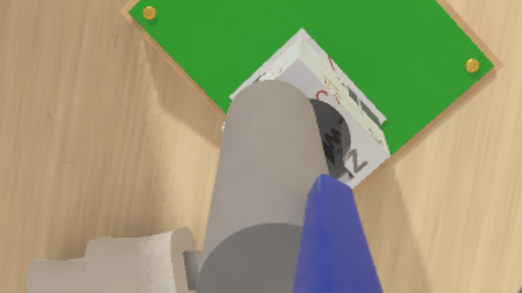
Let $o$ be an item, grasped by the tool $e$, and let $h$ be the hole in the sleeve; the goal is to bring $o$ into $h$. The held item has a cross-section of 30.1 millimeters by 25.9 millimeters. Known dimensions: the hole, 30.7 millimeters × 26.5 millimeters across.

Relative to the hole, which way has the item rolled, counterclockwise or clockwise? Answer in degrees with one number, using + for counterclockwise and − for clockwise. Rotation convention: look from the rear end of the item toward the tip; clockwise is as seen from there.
0

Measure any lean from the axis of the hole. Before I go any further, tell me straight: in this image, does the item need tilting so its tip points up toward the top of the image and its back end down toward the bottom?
No

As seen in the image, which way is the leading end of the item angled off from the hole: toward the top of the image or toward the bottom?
top

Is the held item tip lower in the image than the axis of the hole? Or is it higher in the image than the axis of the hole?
Higher

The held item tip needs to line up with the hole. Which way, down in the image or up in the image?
Down

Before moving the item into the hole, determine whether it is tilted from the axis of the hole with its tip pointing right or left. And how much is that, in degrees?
Left, 3°

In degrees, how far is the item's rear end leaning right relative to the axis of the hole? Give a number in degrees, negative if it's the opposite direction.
+3

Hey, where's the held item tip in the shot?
(270, 124)

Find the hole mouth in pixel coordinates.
(305, 142)

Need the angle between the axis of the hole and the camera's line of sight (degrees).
13°

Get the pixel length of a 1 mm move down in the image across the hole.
3.3

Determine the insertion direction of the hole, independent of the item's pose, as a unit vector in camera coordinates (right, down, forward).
[0.09, -0.27, 0.96]

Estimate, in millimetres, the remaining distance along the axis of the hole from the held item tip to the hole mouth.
Can't tell exactly when looking along the axis: probably 0 to 11 mm. A look from the side would help.

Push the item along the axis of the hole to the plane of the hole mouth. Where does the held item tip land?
(271, 121)

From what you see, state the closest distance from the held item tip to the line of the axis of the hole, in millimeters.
11.7 mm
